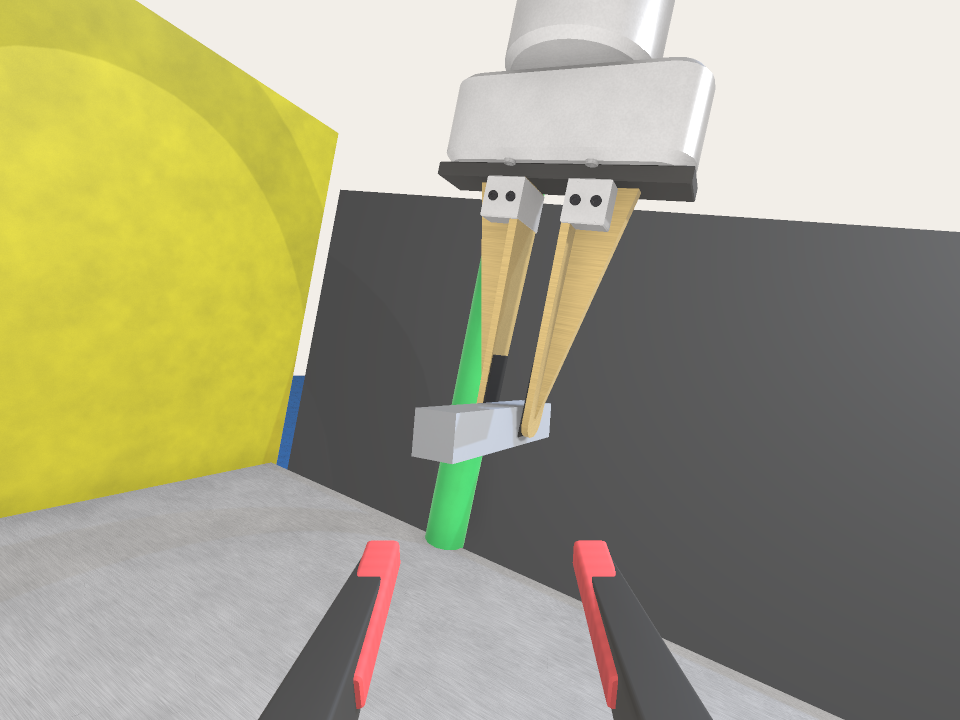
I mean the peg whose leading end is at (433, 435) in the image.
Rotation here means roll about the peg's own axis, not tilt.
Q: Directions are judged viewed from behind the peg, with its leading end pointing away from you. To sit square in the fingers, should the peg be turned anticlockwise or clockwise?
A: anticlockwise

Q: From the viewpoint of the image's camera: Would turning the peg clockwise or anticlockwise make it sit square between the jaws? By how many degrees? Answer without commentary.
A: clockwise, 9°
